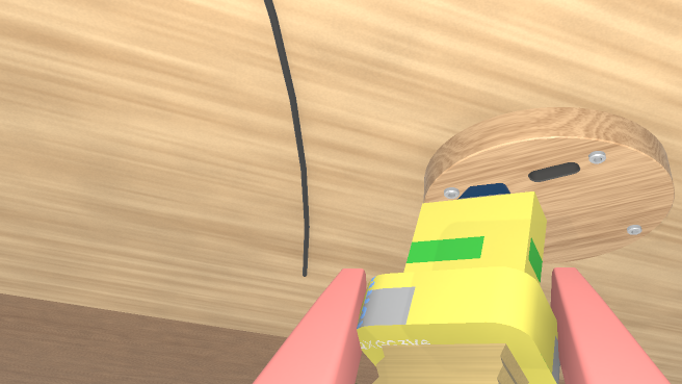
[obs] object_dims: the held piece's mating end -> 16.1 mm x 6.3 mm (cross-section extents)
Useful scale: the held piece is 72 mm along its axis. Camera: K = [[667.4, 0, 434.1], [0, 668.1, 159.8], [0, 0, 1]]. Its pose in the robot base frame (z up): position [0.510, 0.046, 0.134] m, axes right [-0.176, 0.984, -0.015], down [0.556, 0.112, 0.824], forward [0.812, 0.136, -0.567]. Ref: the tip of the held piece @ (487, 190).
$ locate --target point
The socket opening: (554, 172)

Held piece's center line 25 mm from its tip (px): (473, 267)
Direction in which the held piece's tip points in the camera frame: [0.19, -0.72, 0.66]
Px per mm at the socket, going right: 3.1
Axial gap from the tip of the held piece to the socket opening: 27 mm
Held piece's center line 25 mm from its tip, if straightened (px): (490, 275)
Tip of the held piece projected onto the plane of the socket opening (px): (485, 111)
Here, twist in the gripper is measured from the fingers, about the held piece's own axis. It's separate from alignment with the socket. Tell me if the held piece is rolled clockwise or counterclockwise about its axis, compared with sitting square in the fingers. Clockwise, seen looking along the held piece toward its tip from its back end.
Counterclockwise
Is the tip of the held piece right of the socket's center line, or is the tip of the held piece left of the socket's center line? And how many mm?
20 mm left
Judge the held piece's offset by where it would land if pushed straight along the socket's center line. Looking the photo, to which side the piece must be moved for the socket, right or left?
Right
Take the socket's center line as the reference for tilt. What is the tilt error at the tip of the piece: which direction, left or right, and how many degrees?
Right, 9°
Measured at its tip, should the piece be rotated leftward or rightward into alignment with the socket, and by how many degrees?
Leftward, 9°
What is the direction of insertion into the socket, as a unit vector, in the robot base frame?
[0.00, 0.00, -1.00]
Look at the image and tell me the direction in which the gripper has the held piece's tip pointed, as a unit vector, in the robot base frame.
[0.10, 0.20, -0.97]
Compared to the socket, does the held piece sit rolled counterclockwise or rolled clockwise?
Clockwise
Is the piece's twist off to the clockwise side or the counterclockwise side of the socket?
clockwise
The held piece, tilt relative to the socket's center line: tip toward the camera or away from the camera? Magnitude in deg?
10° away
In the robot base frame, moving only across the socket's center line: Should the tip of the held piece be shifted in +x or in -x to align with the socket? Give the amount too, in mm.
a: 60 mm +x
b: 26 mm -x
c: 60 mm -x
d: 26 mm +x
d
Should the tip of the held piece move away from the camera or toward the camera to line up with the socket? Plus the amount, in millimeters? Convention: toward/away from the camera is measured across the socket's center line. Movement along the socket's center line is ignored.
35 mm away
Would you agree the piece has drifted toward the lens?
Yes
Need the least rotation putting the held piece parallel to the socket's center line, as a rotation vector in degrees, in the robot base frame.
[-12, 6, 0]
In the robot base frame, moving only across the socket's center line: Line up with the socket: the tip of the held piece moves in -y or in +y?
+y
